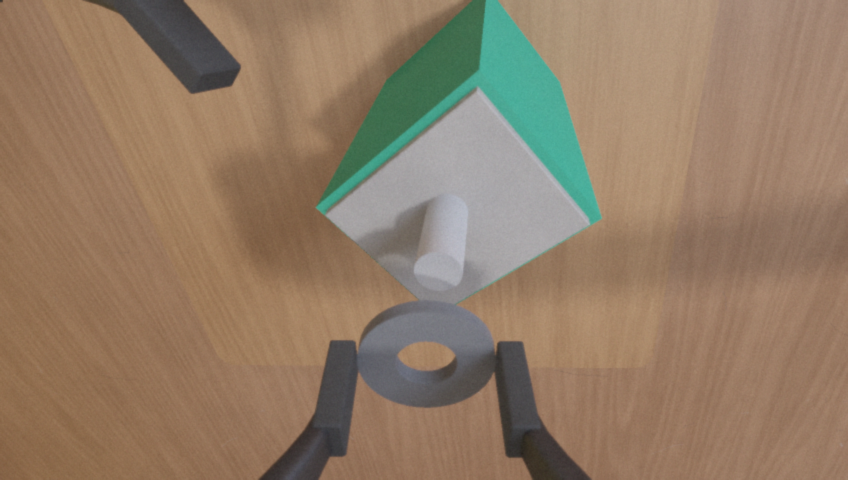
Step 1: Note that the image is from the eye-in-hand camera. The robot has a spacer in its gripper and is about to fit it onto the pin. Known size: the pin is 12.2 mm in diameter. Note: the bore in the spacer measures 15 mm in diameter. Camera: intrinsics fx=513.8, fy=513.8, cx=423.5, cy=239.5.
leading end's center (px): [426, 350]
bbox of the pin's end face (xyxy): [414, 252, 462, 290]
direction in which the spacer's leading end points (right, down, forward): [0.01, -0.57, 0.82]
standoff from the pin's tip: 12 mm
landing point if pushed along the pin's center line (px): [431, 316]
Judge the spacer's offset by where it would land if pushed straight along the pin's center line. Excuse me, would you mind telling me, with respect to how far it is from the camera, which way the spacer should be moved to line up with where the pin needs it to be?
Nearer the camera
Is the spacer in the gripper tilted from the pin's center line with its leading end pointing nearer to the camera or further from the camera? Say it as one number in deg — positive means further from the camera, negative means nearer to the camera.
1
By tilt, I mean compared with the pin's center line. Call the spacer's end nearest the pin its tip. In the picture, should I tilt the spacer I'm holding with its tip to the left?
No
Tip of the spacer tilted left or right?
Left
